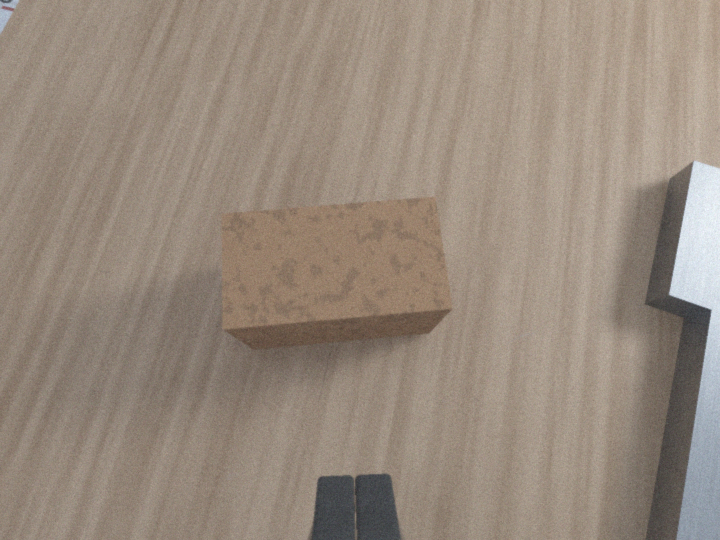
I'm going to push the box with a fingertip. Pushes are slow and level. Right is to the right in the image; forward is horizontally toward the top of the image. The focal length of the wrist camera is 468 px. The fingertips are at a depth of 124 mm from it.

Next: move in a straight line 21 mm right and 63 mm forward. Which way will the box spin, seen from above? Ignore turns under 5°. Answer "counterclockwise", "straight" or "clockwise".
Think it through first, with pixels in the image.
The push goes from [354, 495] to [425, 270].
In the image, it goes mostly up.
The center of mass is at [336, 279]. Projected to the push's height, it's at [334, 267].
The push's line passes right of the center of mass.
Pushing up, right of the center of mass, turns it counterclockwise.
Answer: counterclockwise

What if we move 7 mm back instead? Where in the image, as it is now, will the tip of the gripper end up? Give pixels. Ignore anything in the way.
[354, 524]

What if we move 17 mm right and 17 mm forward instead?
[416, 428]
